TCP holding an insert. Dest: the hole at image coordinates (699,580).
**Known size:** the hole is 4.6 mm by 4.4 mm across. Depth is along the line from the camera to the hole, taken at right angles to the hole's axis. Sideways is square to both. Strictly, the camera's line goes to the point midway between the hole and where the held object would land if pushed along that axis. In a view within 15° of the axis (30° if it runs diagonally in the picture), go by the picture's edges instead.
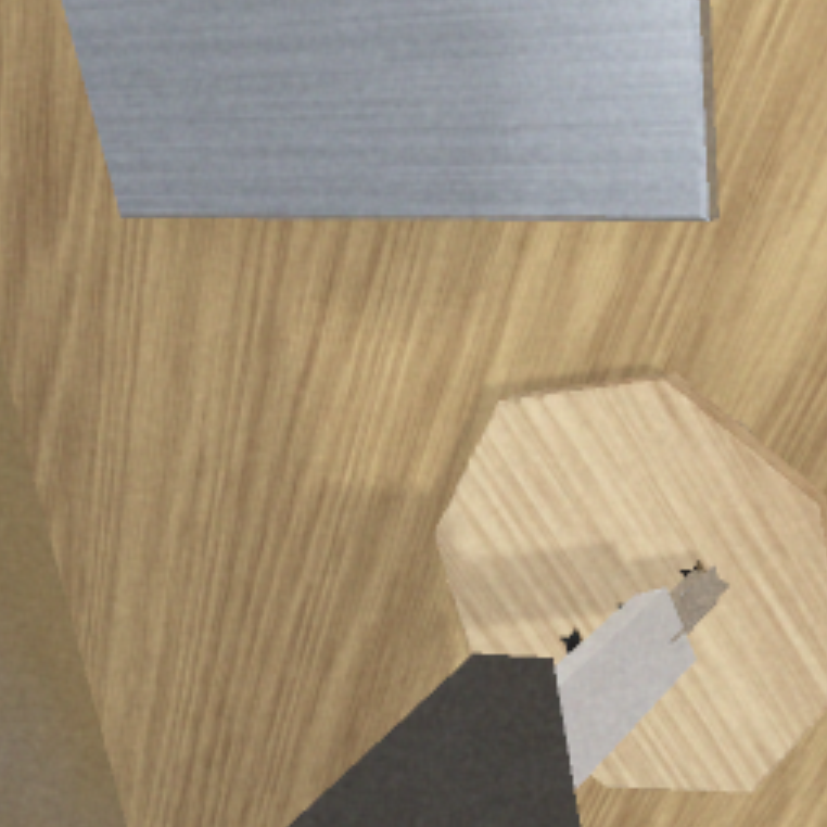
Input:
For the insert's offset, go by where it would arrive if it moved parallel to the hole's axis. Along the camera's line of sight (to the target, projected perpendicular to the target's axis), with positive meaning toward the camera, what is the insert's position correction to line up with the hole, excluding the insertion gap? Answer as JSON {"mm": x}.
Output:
{"mm": -3.8}
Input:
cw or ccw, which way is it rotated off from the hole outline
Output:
cw
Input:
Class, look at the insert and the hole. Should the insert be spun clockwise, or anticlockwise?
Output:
anticlockwise
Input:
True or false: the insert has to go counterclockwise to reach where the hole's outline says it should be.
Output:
True.
